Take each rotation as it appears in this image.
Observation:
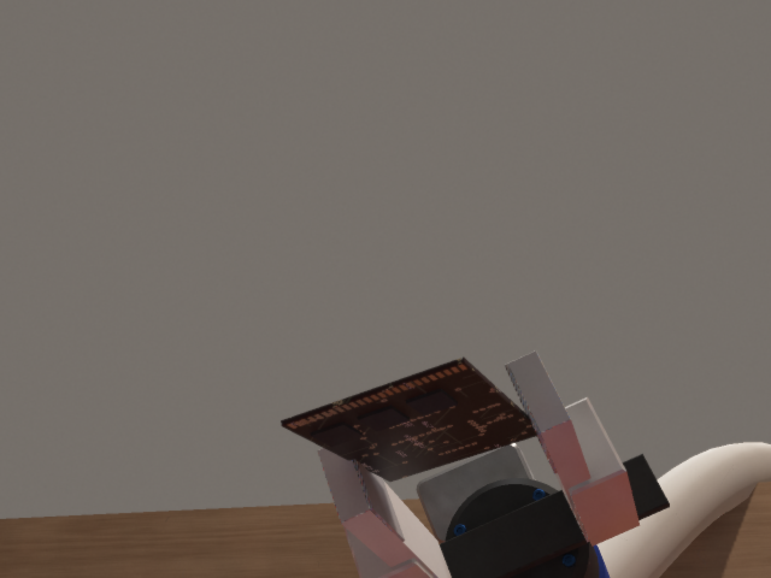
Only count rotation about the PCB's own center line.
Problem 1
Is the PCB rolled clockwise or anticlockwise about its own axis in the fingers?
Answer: Clockwise
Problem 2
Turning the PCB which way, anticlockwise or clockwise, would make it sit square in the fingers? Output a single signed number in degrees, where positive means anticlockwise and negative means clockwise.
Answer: 10
